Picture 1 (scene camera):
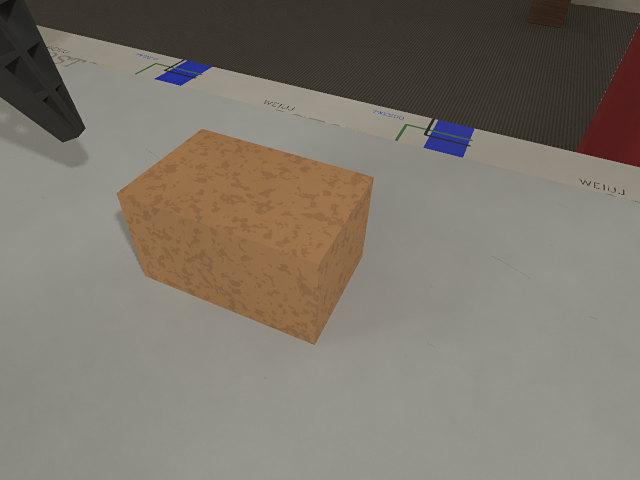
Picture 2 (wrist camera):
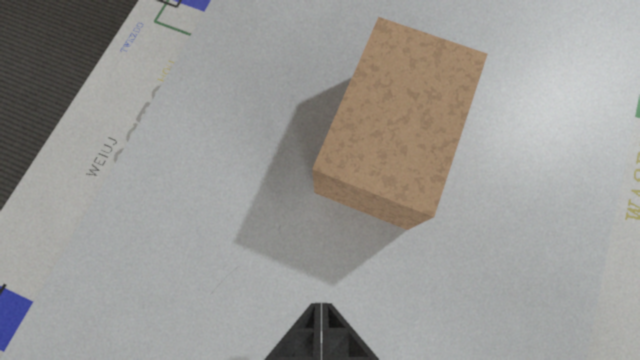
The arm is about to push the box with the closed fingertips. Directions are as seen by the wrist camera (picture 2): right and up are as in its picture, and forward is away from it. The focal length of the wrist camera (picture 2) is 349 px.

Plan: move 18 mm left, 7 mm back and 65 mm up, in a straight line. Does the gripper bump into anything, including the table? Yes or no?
No

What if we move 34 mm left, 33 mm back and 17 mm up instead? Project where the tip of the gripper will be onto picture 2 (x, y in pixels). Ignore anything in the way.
(199, 298)

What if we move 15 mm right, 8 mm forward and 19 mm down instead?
(359, 352)
